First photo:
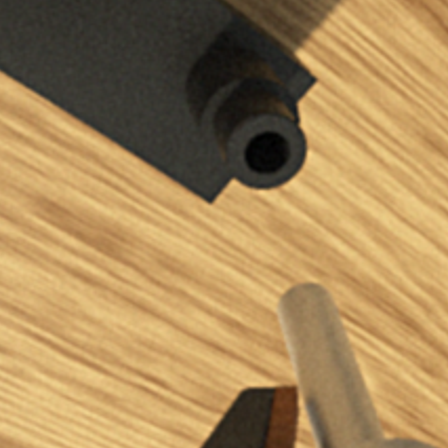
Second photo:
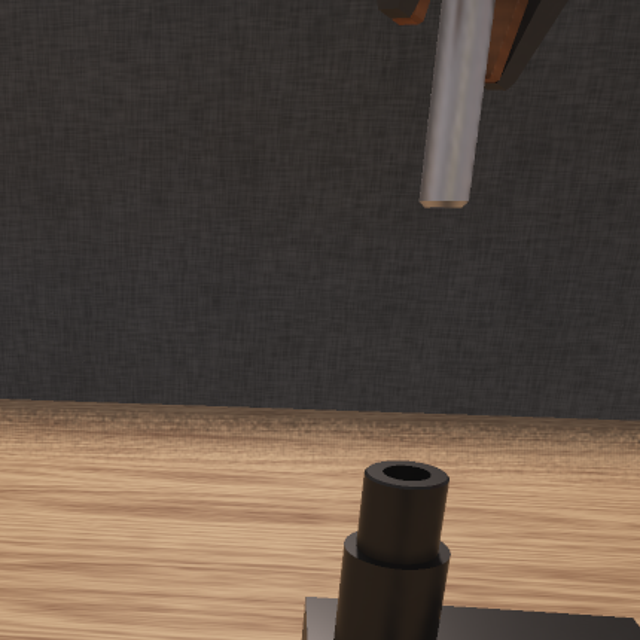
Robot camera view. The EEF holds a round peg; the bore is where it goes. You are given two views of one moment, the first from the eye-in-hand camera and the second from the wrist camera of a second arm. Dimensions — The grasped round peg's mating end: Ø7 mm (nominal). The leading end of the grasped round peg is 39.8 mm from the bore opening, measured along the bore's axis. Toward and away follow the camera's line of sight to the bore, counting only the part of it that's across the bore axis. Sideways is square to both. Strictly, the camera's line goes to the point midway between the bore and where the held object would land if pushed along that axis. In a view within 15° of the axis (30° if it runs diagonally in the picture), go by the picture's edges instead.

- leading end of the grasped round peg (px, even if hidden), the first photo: x=304, y=302
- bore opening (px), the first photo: x=267, y=153
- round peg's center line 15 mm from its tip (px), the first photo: x=330, y=381
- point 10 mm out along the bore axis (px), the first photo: x=281, y=177
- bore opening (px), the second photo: x=406, y=473
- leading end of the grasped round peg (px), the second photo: x=443, y=207
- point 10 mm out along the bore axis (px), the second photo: x=414, y=412
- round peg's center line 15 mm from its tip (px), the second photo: x=456, y=93
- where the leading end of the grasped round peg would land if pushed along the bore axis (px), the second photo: x=408, y=462
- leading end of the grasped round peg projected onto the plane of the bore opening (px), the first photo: x=242, y=174
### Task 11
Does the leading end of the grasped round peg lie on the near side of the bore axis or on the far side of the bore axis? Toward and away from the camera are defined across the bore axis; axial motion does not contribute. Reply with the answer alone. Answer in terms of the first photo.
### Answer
far side
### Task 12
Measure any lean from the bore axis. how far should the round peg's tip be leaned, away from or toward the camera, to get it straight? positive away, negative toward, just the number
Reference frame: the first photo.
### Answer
+2°
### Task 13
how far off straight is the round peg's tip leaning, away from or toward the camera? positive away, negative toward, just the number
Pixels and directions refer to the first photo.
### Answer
-2°
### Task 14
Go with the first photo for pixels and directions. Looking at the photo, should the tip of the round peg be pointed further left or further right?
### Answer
It should be pointed further left.
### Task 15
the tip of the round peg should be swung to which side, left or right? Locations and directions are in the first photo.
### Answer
left
